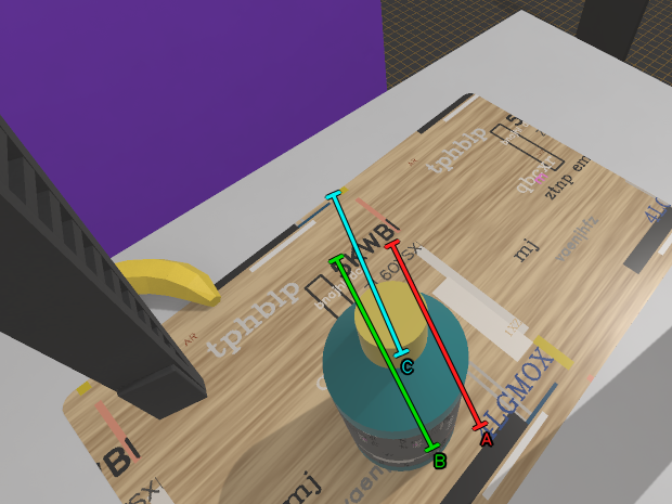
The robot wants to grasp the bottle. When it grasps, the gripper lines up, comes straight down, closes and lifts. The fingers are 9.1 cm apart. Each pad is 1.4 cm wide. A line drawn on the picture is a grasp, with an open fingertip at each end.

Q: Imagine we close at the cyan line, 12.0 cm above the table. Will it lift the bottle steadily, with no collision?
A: No
